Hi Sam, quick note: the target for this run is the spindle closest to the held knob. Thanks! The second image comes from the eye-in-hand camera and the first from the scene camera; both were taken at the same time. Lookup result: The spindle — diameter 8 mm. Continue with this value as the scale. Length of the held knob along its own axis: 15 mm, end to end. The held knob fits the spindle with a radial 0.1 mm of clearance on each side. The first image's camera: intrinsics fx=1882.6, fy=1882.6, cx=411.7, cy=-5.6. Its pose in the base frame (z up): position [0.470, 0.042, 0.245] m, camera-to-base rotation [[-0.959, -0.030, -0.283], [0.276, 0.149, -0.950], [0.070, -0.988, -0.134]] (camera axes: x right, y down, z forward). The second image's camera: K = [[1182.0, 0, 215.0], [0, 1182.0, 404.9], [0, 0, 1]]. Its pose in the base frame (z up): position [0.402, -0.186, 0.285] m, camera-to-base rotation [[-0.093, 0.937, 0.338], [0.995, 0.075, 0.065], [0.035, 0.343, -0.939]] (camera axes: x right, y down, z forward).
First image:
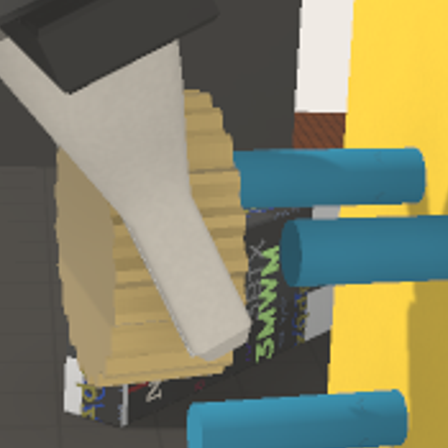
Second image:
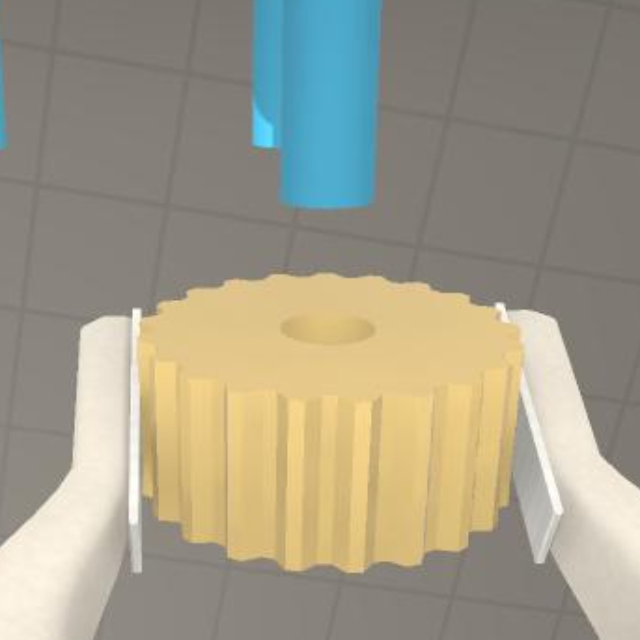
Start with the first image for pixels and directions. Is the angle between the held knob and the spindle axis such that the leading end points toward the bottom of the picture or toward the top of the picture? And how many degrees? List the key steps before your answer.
Leading end at (206, 230)
10 mm back along its center line: (122, 237)
If it were straight, that would be at (123, 233)
The difference has a component of 4.5 px toward the bottom of the picture
At about 8.72 px/mm, that's 4.5 / 8.72 = 0.5 mm
Its tail end leans asin(0.5 / 10) = 3° that way, so its leading end points toward the top of the picture
So: Up, 3°
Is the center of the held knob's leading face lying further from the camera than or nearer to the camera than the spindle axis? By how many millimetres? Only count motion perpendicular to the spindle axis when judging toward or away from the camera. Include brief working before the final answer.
The first image: leading end at (206, 230), spindle at (290, 253)
The second image: leading end at (327, 328), spindle at (326, 199)
Let g be the gap along the axis, d the offset away from the first image's camera, and s the offset downward in the first image
s ≈ -3.0 mm
In the first image it looks 9.8 mm out along the axis: 0.95 g + 0.32 d = 9.8
In the second image it looks 0.4 mm across the axis (right is positive): -0.99 d + 0.15 s = 0.4
Solving: g = 10.6 mm, d = -0.9 mm
So: Nearer, 0.9 mm
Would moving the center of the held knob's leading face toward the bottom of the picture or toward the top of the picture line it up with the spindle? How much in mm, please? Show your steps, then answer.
Leading end at (206, 230), spindle at (290, 253)
Gap along the axis ≈ 10.6 mm
Pushed straight on, it lands at (292, 227)
Its miss has a component of 25.7 px toward the top of the picture
Scale that way ≈ 8.42 px/mm
Offset = 25.7 / 8.42 = 3.1 mm
So: Down, 3.1 mm
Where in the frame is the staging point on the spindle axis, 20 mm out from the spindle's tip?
(126, 259)
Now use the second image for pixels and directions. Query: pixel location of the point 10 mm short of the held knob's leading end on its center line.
(324, 433)
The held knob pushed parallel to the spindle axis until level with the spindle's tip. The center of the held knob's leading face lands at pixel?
(331, 206)
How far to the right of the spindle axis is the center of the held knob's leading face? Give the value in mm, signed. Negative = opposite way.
0.4
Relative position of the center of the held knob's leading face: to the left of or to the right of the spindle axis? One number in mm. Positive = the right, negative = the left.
0.4
